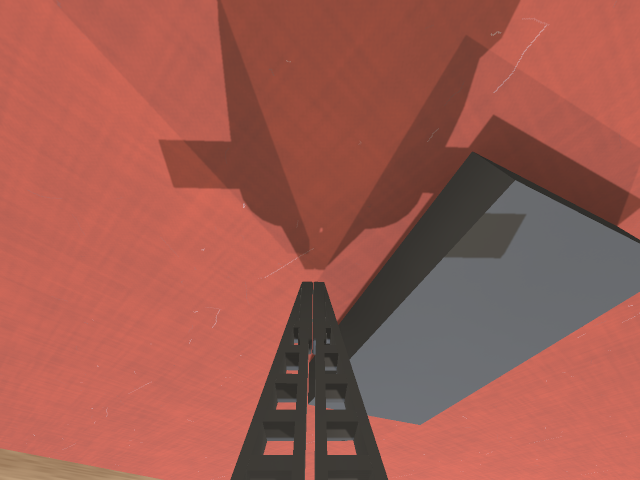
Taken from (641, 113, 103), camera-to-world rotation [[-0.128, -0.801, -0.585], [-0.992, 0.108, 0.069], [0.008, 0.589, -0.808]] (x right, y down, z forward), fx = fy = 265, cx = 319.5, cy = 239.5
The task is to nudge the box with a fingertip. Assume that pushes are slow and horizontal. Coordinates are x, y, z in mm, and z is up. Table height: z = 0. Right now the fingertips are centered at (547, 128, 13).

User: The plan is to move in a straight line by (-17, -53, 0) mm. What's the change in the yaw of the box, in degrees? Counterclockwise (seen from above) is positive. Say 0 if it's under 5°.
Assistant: -14
